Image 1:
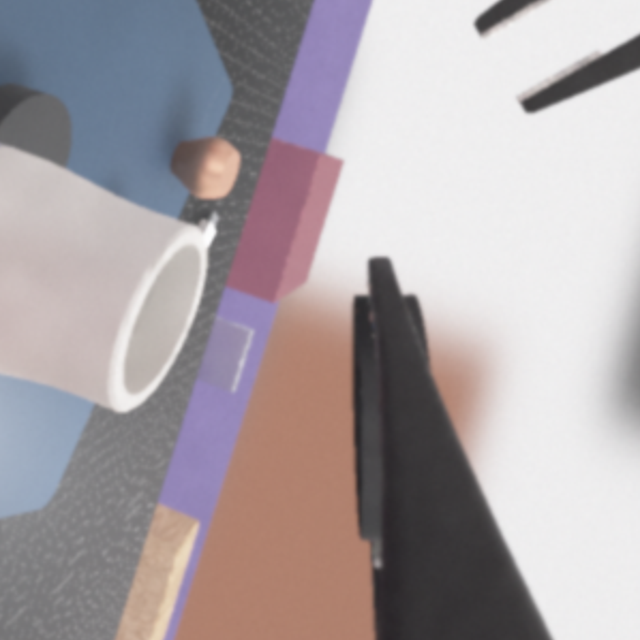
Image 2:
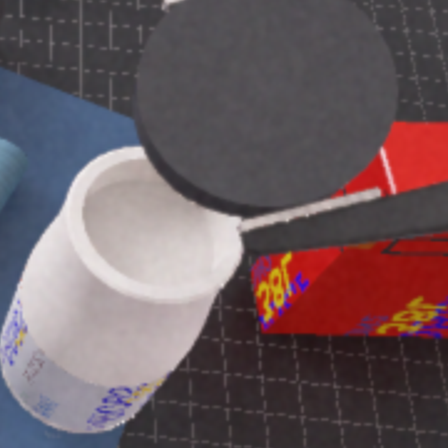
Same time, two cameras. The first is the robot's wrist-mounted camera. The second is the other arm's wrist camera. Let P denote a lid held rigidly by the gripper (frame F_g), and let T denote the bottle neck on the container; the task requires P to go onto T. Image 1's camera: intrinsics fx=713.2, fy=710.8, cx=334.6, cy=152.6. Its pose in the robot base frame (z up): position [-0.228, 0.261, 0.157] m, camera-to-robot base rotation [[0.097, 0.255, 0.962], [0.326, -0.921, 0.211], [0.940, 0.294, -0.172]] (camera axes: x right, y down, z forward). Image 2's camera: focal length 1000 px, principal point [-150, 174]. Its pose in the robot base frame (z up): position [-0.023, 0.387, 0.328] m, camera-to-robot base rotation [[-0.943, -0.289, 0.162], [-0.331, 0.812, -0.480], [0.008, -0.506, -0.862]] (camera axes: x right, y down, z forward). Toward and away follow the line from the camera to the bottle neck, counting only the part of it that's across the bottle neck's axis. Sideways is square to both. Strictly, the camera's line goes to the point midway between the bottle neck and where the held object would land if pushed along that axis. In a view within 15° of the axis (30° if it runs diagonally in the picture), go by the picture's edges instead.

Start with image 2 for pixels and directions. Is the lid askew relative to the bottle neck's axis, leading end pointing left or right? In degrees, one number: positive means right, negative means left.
1
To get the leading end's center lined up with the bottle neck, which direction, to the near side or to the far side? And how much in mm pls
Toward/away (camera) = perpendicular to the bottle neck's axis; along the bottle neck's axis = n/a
5.5 mm to the near side
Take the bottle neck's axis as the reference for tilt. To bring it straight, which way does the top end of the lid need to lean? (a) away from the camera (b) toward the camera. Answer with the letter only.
a
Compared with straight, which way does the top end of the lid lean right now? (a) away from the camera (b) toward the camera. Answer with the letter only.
b
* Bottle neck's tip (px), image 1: [165, 317]
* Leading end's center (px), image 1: [356, 410]
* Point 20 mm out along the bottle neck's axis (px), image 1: [242, 346]
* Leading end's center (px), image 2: [252, 105]
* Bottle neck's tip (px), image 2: [155, 220]
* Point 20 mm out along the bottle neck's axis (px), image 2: [177, 181]
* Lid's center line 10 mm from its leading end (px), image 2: [260, 91]
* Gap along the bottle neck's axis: 49.9 mm
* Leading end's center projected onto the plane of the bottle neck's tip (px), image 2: [183, 215]
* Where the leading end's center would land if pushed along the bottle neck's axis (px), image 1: [149, 333]
